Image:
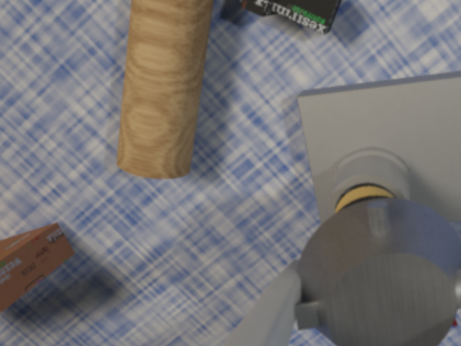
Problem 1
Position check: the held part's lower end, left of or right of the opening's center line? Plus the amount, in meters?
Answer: left, 0.0006 m
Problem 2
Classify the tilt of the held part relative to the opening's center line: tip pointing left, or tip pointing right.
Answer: left
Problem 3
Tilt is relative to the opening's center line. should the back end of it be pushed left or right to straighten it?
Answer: left
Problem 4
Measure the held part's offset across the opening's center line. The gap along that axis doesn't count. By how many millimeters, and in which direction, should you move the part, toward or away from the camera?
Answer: 2.4 mm away from the camera
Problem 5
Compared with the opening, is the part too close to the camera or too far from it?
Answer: Too close
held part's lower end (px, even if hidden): [366, 213]
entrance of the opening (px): [368, 214]
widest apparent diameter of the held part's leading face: 55 px
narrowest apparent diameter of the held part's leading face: 50 px
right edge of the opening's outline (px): [399, 219]
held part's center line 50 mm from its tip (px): [381, 270]
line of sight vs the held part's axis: 22 degrees
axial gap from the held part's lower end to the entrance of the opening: 0.0057 m
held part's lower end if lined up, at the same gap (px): [367, 219]
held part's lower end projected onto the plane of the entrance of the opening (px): [367, 208]
